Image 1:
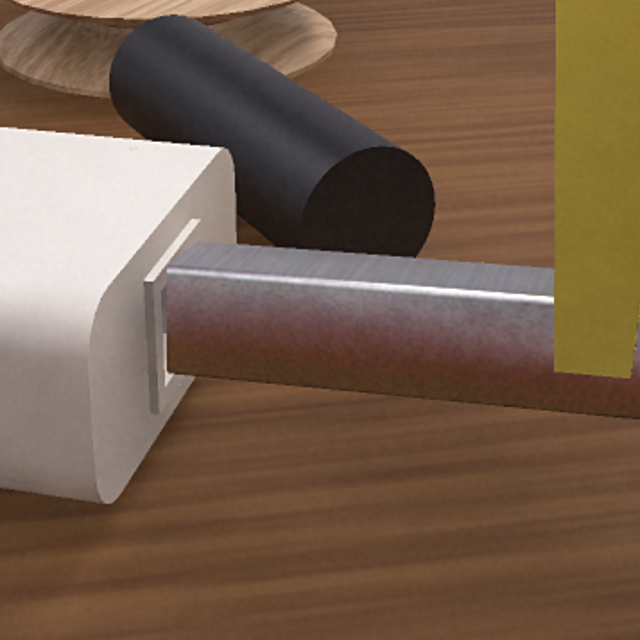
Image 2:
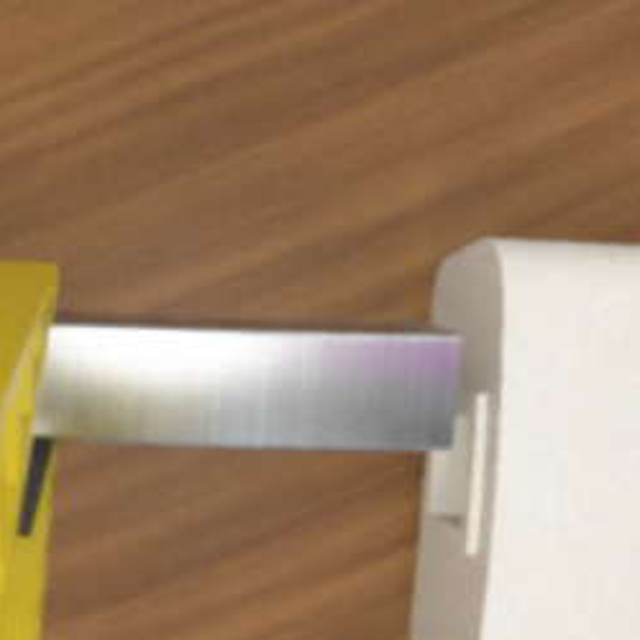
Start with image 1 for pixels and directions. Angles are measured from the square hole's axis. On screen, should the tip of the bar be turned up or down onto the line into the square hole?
up

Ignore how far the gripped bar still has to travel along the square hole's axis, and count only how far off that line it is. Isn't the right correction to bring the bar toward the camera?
No

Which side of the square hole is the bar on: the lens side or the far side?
the lens side

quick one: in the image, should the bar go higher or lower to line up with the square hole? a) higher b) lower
b

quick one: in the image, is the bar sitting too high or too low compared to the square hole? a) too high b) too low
a
